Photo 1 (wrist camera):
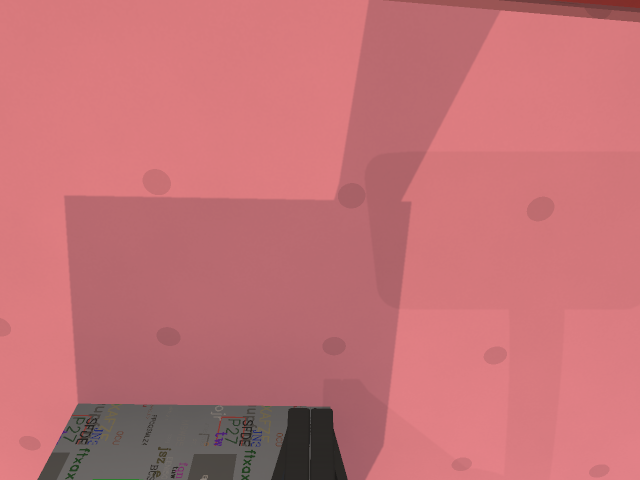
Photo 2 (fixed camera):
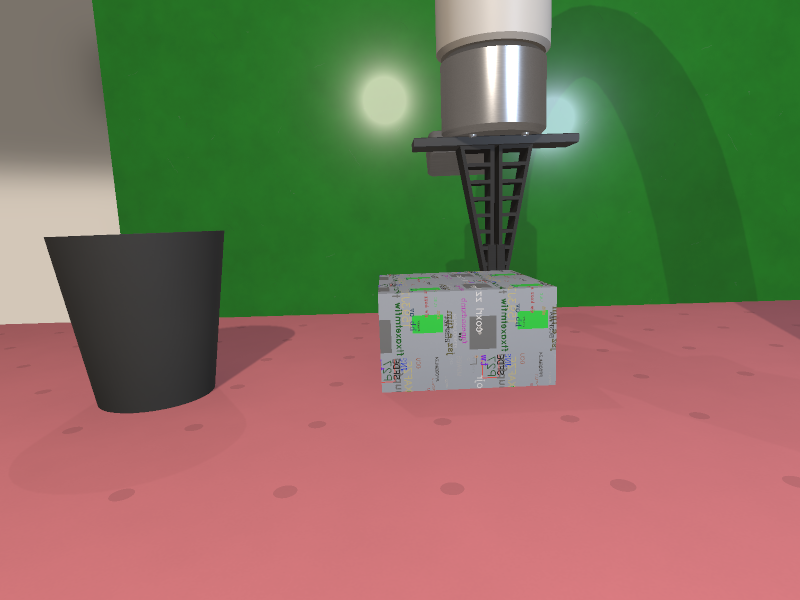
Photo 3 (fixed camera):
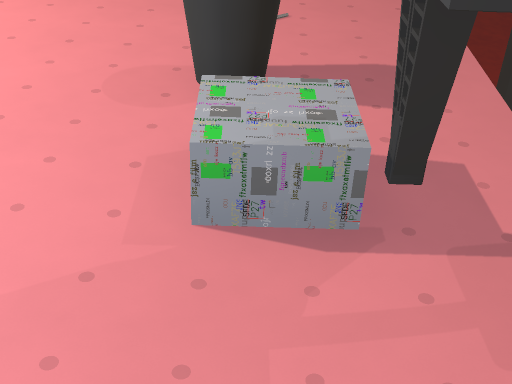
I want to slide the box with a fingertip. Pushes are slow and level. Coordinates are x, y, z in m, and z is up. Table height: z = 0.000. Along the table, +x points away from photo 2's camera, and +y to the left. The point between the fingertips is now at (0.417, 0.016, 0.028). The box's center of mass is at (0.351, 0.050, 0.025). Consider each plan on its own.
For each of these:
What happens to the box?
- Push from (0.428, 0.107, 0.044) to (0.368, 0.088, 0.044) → It slides, and turns counterclockwise by about 20° (seen from above).
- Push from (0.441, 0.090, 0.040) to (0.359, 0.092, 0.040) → It slides, and turns counterclockwise by about 30° (seen from above).
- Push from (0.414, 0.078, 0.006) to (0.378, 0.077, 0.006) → It slides, and turns counterclockwise by about 10° (seen from above).
